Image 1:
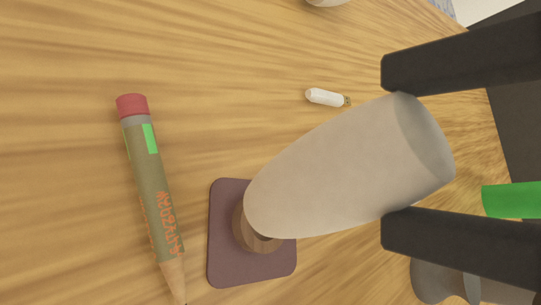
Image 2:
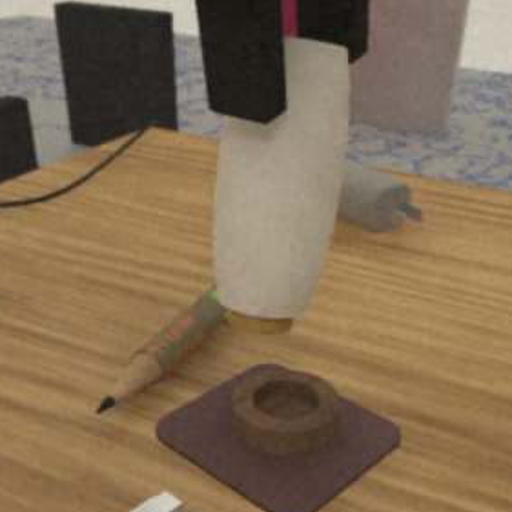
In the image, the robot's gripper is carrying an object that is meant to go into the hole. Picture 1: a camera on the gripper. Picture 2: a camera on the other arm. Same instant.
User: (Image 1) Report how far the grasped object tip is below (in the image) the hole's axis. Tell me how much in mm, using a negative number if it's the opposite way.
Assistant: -5.6
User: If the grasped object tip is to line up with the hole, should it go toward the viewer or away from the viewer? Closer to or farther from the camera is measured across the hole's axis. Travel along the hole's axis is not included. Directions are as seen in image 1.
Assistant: Away
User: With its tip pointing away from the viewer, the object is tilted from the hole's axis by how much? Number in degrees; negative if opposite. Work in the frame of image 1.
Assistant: 3
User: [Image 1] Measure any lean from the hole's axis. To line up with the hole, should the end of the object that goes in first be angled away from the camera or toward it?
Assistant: toward
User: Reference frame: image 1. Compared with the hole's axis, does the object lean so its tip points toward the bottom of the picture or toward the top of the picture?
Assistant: Down
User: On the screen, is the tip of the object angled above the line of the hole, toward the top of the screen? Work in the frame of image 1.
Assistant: No
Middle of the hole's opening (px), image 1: [266, 221]
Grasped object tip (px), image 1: [261, 210]
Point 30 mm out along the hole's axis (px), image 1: [305, 221]
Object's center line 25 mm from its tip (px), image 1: [295, 194]
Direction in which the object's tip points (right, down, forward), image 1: [-0.57, 0.41, 0.71]
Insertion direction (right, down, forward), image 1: [-0.63, 0.19, 0.75]
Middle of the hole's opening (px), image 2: [286, 398]
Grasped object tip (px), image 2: [259, 324]
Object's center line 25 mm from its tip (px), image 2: [270, 243]
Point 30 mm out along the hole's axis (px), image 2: [290, 311]
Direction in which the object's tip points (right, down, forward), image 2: [-0.14, 0.91, 0.40]
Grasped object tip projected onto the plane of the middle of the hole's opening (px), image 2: [259, 371]
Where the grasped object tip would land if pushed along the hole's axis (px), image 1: [241, 211]
